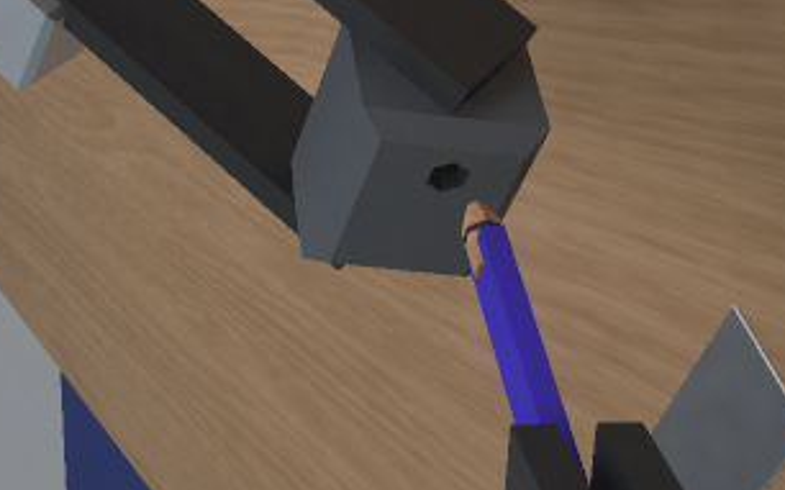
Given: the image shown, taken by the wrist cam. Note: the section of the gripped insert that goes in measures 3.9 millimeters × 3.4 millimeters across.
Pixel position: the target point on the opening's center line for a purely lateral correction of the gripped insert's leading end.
[456, 213]
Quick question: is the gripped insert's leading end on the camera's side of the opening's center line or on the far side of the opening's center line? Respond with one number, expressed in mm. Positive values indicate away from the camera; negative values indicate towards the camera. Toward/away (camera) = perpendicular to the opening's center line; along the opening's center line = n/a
0
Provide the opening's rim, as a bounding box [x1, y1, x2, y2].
[428, 164, 468, 191]
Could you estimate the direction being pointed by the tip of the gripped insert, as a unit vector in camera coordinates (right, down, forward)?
[-0.09, -0.73, 0.67]
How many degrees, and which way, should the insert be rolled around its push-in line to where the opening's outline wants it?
11° clockwise.
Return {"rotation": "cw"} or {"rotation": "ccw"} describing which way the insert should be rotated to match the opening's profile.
{"rotation": "cw"}
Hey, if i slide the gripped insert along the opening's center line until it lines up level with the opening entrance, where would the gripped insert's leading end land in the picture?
[466, 171]
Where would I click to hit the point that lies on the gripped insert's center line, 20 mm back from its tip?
[527, 378]
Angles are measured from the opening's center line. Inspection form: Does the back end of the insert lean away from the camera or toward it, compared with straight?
The back end leans 3° away from the camera.
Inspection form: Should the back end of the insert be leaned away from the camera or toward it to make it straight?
The back end should be leaned 3° toward the camera.
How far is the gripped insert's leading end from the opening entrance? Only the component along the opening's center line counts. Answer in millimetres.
5 mm
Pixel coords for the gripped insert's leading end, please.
[474, 206]
